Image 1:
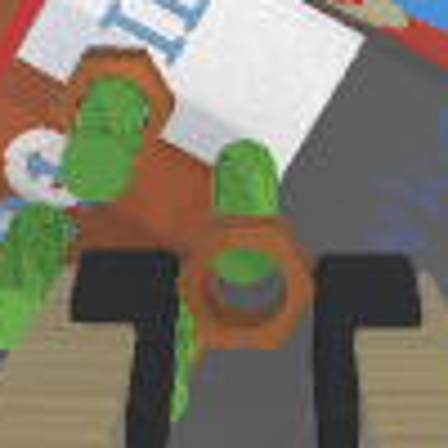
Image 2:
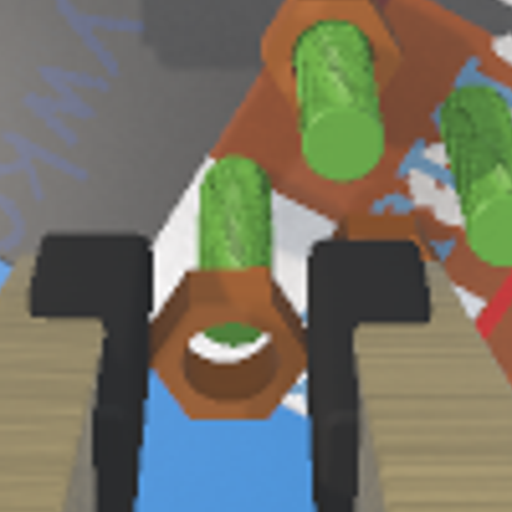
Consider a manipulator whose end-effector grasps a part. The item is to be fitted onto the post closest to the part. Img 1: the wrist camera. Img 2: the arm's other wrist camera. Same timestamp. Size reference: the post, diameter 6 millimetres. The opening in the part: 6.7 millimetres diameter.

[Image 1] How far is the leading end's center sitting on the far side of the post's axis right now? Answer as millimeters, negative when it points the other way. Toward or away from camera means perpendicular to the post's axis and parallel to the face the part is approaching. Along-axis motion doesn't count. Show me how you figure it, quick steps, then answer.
Image 1: leading end at (248, 271), post at (242, 251)
Image 2: leading end at (226, 322), post at (234, 313)
Let g be the gap along the axis, d the offset away from image 1's camera, and s the offset to the right in image 1
s ≈ 0.5 mm
In image 1 it looks 1.6 mm out along the axis: 0.35 g + 0.94 d = 1.6
In image 2 it looks 0.7 mm out along the axis: 0.46 g - 0.89 d - 0.01 s = 0.7
Solving: g = 2.8 mm, d = 0.7 mm
Answer: +0.7
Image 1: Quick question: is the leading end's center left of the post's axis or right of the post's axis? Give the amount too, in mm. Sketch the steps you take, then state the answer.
Leading end at (248, 271), post at (242, 251)
Gap along the axis ≈ 2.8 mm
Pushed straight on, it lands at (248, 259)
Its miss has a component of 6.2 px right
Scale that way ≈ 12.3 px/mm
Offset = 6.2 / 12.3 = 0.5 mm
Answer: Right, 0.5 mm
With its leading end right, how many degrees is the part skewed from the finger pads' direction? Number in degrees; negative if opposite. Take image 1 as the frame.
+4
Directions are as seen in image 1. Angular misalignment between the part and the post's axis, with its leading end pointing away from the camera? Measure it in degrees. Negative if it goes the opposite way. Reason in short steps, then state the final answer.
If it were straight, the part would be seen about 21° from end-on
It's seen about 16° from end-on
Its back end leans 21 - 16 = 5° toward the camera, so its leading end points away from the camera
Answer: +5
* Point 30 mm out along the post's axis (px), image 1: (238, 409)
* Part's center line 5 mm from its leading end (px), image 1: (244, 288)
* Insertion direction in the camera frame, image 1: [0.02, -0.16, 0.99]
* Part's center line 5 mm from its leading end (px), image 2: (230, 362)
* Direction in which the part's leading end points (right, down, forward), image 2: [-0.04, -0.33, 0.94]
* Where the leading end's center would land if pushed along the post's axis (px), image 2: (227, 304)
